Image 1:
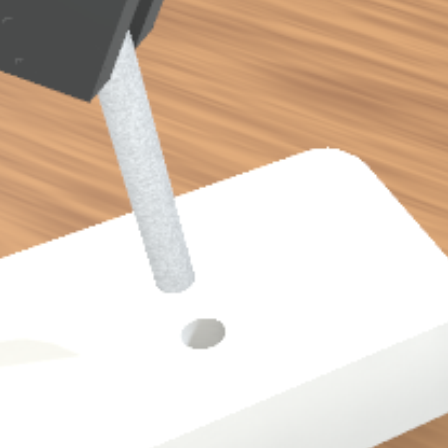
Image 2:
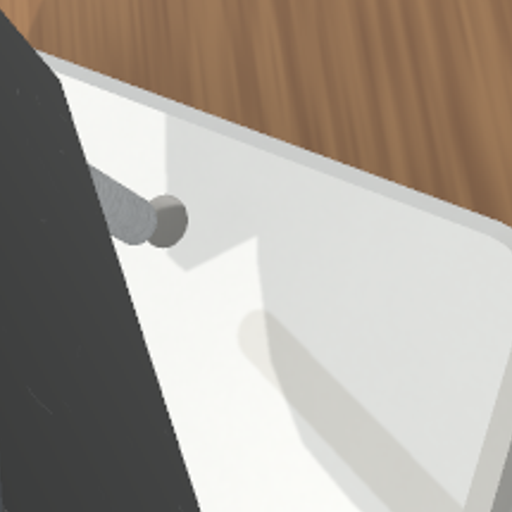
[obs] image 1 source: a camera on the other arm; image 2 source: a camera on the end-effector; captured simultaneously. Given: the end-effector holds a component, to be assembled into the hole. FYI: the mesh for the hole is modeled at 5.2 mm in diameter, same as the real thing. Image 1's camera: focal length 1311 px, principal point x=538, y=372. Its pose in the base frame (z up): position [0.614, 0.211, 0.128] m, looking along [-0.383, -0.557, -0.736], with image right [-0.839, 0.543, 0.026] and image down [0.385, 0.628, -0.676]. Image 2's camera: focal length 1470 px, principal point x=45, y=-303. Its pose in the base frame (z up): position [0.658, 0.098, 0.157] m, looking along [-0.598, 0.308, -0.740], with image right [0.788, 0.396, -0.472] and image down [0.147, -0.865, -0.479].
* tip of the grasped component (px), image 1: x=175, y=279
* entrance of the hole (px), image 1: x=203, y=333
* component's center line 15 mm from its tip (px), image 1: x=146, y=178
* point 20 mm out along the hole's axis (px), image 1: x=172, y=200
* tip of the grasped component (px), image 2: x=135, y=221
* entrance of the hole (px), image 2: x=164, y=221
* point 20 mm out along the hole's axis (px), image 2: x=72, y=173
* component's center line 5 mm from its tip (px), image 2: x=114, y=208
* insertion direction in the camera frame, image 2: [0.47, 0.48, 0.74]
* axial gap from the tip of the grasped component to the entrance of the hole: 0.82 cm
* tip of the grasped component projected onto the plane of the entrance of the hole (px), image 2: x=170, y=239
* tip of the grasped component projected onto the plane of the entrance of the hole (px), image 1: x=187, y=330
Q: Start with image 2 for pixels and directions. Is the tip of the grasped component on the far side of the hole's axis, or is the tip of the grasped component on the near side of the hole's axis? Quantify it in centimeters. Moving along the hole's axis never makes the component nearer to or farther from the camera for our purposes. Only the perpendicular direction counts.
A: 0.14 cm to the near side
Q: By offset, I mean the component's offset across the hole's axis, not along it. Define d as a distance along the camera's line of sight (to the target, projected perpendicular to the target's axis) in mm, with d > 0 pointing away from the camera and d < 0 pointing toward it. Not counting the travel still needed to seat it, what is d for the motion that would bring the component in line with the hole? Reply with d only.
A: 1.4
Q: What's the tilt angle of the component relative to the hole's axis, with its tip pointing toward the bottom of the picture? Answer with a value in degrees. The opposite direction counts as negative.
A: 2
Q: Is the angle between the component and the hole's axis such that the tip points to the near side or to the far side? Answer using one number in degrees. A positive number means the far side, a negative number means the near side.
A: 2
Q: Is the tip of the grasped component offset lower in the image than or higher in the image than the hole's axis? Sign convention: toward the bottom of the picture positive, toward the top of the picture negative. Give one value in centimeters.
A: 0.12
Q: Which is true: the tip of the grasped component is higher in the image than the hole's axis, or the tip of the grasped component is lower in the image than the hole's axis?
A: lower
